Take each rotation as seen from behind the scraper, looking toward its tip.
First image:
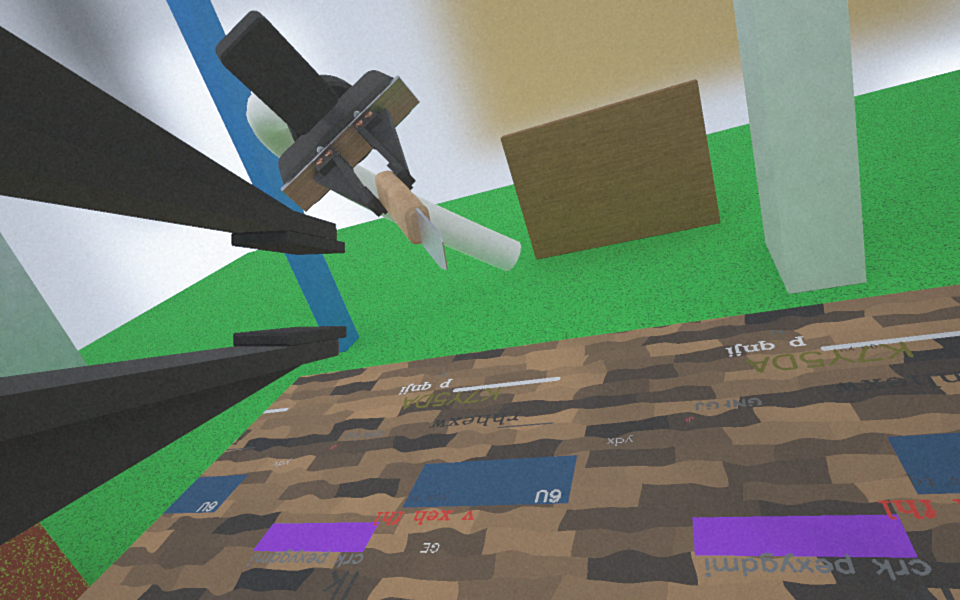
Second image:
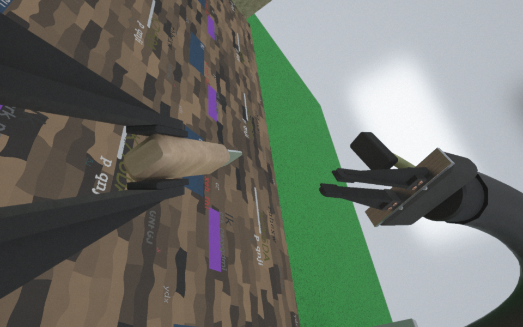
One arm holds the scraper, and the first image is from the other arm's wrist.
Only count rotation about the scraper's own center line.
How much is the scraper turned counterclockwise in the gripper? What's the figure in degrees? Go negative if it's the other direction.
31

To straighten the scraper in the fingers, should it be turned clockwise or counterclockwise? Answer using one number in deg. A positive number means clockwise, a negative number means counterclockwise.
31
